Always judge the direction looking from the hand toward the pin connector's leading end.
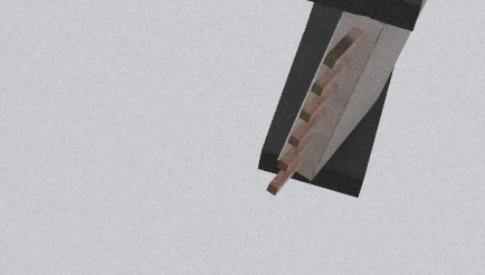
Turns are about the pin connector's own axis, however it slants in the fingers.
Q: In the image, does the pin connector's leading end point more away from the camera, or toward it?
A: Toward

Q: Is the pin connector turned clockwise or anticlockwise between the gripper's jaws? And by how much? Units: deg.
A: Anticlockwise, 4°
